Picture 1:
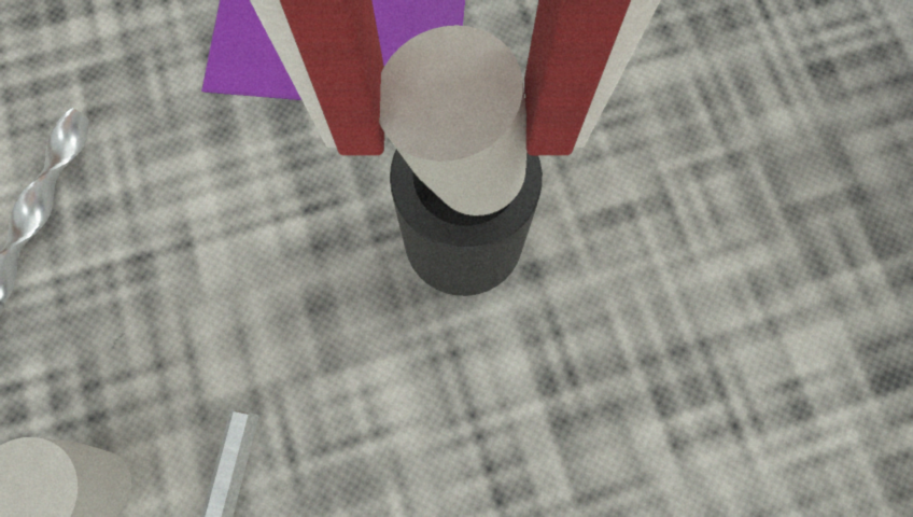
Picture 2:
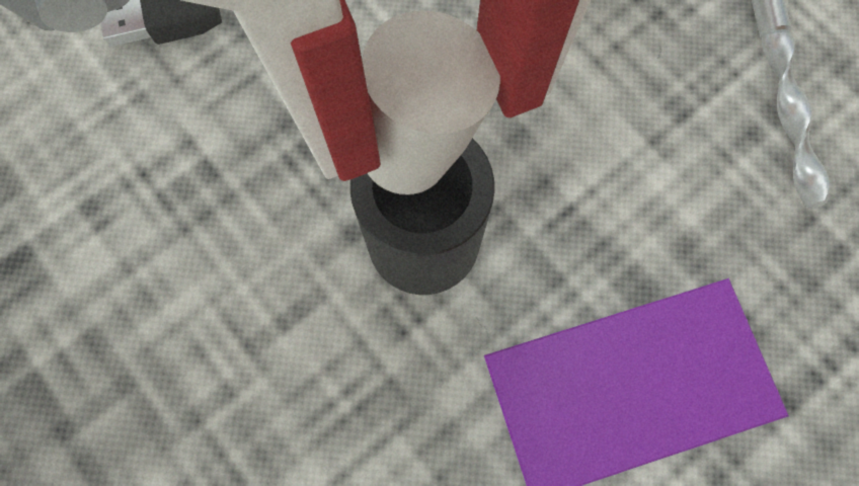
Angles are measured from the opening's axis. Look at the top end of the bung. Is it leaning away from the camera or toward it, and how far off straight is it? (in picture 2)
Away from the camera, 3 degrees

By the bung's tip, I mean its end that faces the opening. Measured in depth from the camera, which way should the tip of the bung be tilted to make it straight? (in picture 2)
Away from the camera

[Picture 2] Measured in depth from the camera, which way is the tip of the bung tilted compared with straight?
Toward the camera

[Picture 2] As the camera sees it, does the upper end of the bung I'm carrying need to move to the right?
No

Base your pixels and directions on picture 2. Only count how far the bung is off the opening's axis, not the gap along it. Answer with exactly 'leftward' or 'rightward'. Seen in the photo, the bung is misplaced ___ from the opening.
leftward

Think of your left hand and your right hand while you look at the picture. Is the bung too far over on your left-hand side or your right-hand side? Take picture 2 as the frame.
It's too far over on the left-hand side.

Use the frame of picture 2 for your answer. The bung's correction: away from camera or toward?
Toward the camera.

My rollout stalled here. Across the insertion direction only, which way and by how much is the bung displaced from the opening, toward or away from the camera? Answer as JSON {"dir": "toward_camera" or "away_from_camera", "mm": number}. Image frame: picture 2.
{"dir": "away_from_camera", "mm": 2.5}
